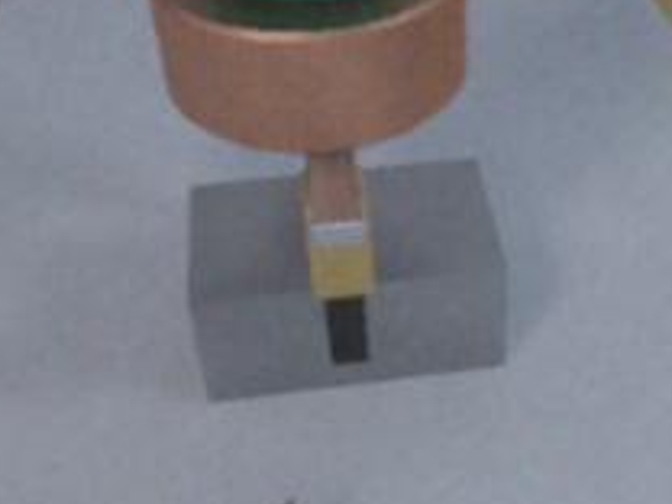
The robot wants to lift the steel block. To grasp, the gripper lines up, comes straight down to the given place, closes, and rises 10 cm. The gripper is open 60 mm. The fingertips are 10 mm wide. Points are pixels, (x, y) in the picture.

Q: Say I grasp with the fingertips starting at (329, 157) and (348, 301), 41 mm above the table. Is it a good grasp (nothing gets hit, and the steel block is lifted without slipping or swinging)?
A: No.
